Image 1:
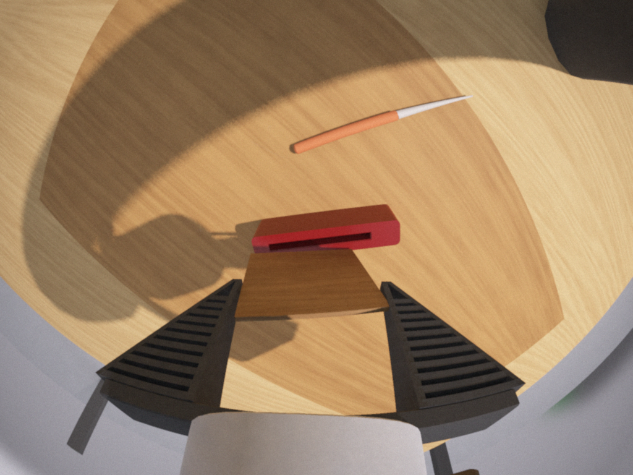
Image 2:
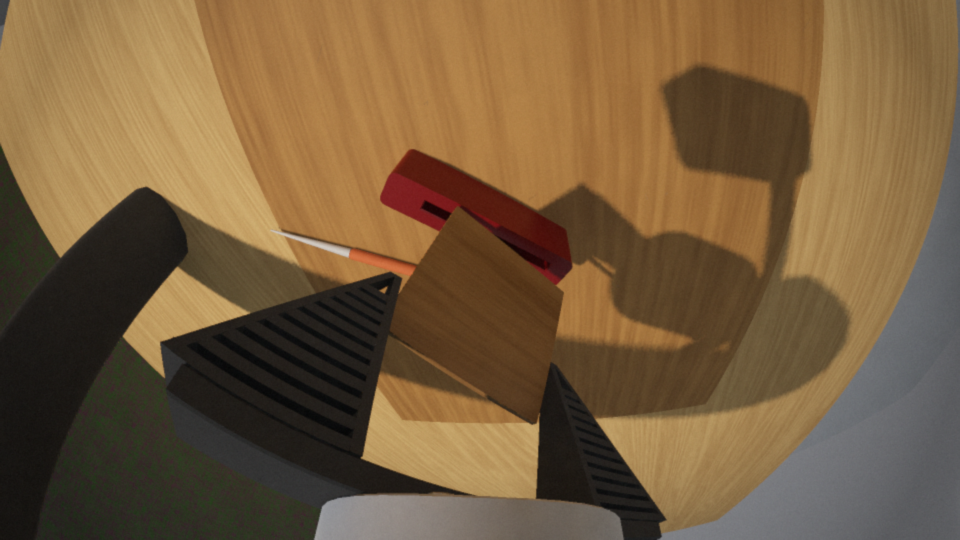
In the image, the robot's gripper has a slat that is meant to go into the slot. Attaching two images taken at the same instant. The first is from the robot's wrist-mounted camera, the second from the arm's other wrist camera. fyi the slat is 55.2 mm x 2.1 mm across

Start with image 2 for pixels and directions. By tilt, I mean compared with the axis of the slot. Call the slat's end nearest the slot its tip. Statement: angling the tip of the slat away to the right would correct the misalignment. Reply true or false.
false

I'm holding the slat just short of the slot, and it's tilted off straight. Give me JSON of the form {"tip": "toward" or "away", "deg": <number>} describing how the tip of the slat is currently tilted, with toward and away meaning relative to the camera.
{"tip": "toward", "deg": 3}

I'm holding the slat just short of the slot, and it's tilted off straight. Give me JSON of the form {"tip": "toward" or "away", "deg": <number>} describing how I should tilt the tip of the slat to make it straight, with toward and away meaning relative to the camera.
{"tip": "away", "deg": 3}

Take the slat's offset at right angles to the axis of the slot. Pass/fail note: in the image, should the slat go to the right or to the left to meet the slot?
To the left

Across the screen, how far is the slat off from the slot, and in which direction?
10 mm to the right

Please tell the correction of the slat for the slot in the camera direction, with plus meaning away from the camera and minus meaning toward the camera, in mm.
-2 mm

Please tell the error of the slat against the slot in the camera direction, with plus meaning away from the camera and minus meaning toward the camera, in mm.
+2 mm

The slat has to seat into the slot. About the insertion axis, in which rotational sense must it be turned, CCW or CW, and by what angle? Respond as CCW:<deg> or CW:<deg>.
CCW:8

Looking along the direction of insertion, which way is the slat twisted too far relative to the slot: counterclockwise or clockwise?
clockwise

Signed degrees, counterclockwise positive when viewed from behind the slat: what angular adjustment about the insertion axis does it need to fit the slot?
+8
